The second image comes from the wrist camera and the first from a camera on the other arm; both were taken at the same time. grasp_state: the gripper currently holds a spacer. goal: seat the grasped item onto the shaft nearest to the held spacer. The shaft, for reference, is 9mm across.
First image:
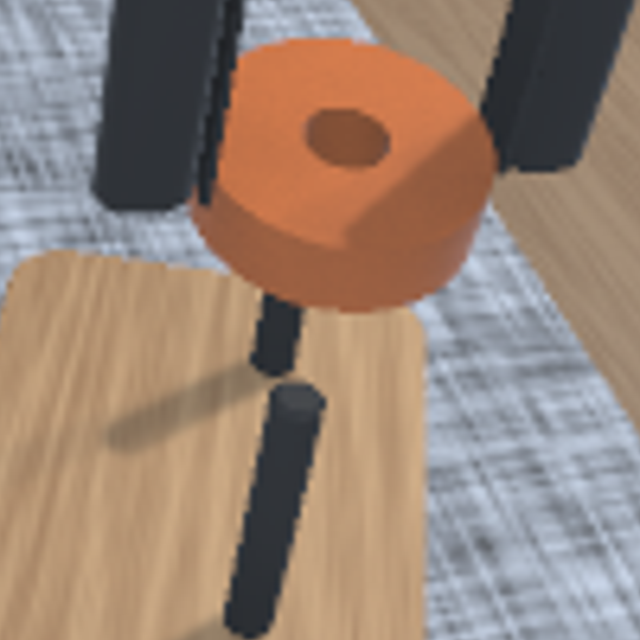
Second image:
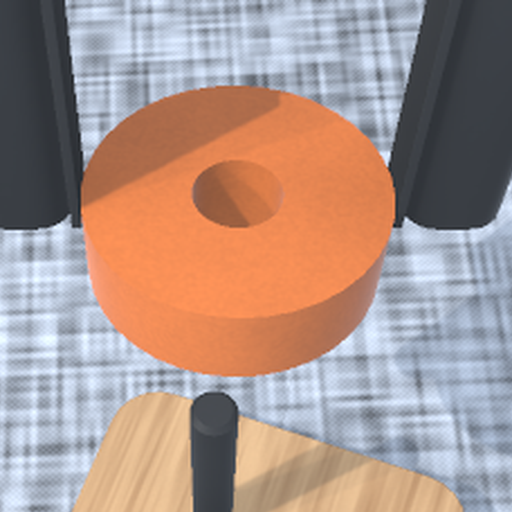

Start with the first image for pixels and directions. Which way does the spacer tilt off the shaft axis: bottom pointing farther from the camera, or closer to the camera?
Farther

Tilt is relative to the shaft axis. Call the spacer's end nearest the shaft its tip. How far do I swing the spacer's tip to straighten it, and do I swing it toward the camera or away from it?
7°, toward the camera

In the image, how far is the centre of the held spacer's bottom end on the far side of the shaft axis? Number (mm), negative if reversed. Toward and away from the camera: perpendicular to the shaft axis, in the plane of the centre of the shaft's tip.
-4

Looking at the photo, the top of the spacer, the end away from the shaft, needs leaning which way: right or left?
left
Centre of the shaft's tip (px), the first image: x=298, y=395
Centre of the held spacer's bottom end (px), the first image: x=331, y=201
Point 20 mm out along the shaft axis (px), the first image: x=319, y=296
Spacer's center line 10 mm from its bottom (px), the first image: x=344, y=149
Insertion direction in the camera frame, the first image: [0.00, 0.79, 0.61]
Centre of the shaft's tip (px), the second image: x=214, y=410
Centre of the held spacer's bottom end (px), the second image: x=233, y=259
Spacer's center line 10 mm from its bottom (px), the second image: x=237, y=205
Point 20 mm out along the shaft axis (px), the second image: x=214, y=353
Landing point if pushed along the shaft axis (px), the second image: x=228, y=394
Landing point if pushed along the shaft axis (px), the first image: x=288, y=411
